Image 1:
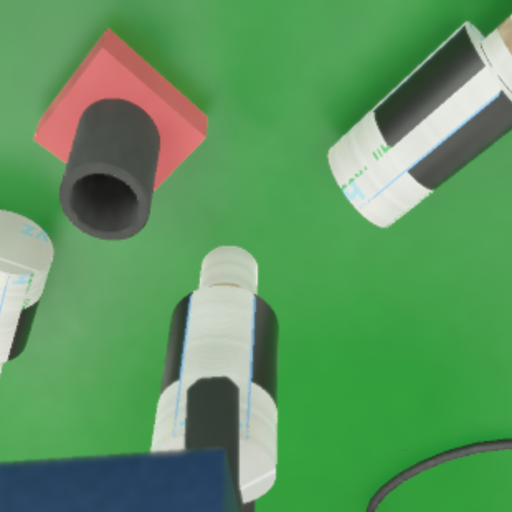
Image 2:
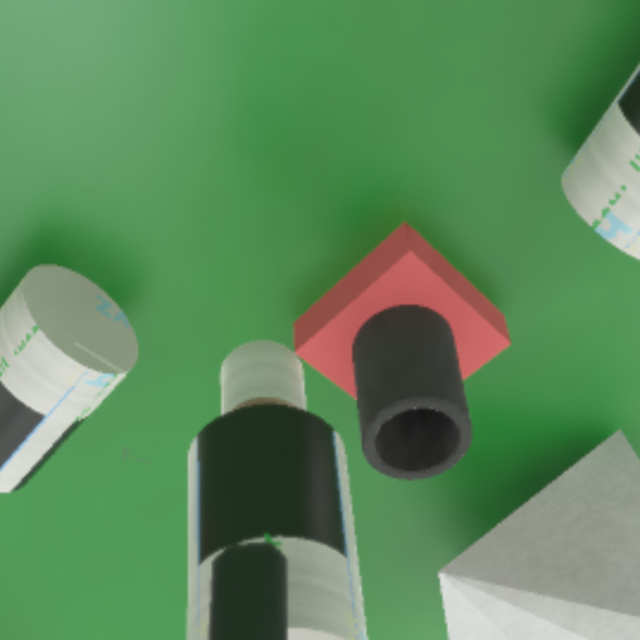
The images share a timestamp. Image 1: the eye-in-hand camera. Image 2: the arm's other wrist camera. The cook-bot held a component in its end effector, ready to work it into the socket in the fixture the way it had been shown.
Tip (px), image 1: [229, 267]
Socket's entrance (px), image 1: [104, 205]
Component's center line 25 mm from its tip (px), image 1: [221, 364]
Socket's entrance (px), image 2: [417, 442]
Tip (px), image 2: [261, 372]
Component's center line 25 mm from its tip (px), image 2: [270, 518]
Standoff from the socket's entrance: 0.3 mm
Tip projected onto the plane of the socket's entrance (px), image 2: [261, 370]
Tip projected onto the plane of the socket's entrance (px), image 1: [229, 266]
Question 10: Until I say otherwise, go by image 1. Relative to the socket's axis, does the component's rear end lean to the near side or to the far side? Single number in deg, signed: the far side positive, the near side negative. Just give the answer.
-1.3
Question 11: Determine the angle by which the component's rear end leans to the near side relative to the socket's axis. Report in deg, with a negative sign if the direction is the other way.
1.3
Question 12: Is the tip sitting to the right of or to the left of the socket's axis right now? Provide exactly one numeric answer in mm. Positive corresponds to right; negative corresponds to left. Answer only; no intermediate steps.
23.7
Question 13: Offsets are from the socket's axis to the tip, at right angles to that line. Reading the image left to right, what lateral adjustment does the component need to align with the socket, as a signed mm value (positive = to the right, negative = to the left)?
-23.7 mm
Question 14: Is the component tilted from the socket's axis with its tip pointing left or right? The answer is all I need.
Right
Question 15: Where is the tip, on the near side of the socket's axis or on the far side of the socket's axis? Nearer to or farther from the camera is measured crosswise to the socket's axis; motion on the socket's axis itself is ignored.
Far side
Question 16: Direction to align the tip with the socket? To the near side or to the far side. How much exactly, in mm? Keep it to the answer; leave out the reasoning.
Near side, 8.9 mm
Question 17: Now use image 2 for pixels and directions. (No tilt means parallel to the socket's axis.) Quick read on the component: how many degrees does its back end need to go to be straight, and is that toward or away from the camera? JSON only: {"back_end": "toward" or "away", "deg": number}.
{"back_end": "toward", "deg": 1.7}
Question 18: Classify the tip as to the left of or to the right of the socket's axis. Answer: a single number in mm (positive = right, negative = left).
-20.0
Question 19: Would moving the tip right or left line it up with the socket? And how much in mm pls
Right, 20.0 mm
